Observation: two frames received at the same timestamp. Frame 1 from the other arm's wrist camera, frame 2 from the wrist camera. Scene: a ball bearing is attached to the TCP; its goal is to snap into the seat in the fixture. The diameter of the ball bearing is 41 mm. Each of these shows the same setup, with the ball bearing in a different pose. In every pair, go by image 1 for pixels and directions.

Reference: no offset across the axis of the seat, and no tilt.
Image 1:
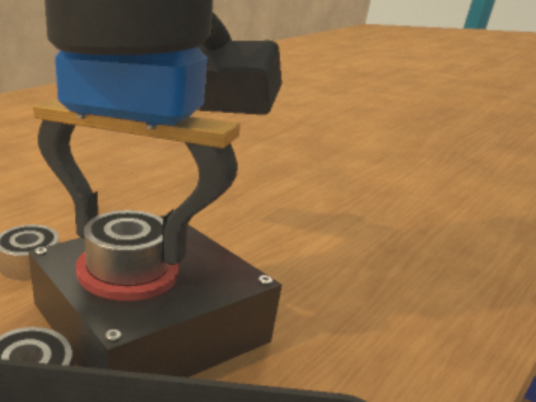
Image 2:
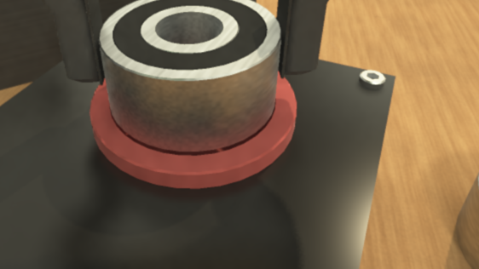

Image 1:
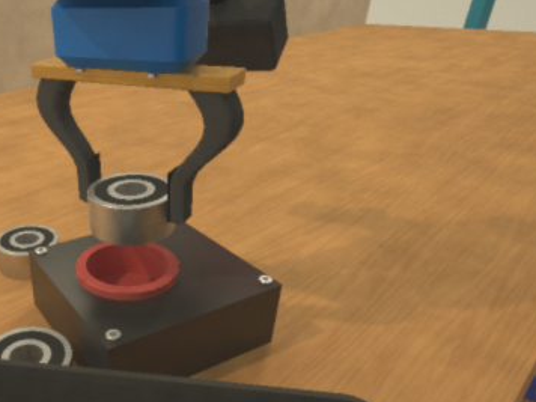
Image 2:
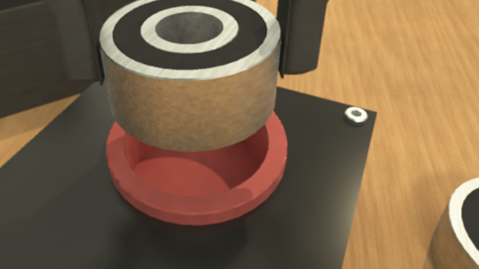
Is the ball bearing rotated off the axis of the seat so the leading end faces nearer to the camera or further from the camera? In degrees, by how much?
further, 1°
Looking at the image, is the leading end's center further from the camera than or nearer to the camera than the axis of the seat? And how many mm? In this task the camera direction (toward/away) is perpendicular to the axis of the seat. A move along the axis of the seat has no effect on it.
further, 4 mm
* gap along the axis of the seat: 20 mm

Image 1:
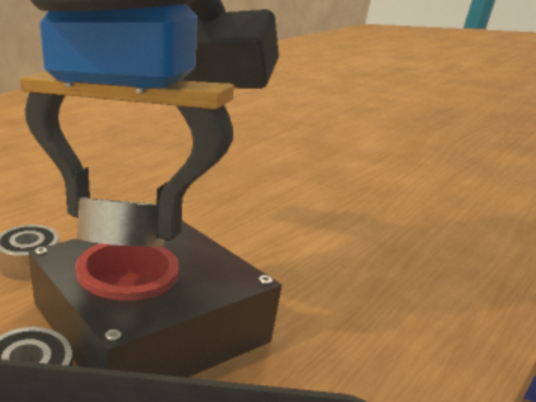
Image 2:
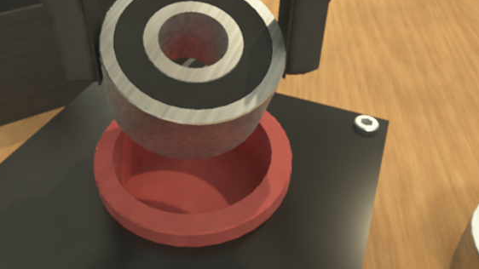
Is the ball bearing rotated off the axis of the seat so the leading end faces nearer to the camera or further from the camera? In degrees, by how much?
nearer, 23°
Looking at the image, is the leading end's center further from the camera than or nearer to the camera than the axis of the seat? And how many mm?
nearer, 6 mm
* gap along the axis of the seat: 16 mm

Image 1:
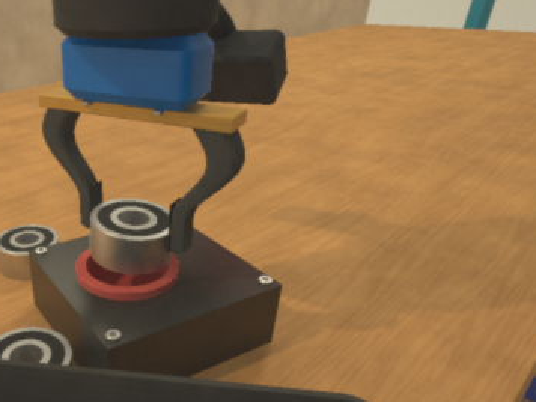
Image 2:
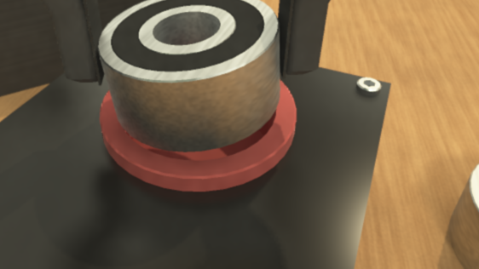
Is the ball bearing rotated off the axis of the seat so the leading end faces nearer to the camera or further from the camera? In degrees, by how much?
further, 3°
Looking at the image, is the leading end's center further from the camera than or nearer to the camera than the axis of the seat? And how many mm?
further, 3 mm
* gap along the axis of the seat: 6 mm
